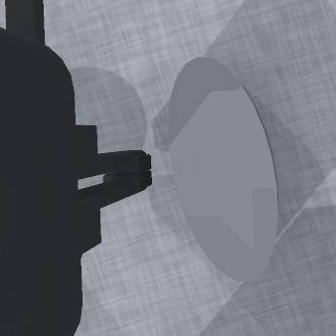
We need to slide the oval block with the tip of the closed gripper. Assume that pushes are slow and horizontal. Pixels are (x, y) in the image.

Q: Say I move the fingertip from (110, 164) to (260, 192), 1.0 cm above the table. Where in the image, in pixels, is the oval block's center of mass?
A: (227, 165)

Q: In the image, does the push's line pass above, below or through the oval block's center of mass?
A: Below it

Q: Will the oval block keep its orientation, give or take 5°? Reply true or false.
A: false
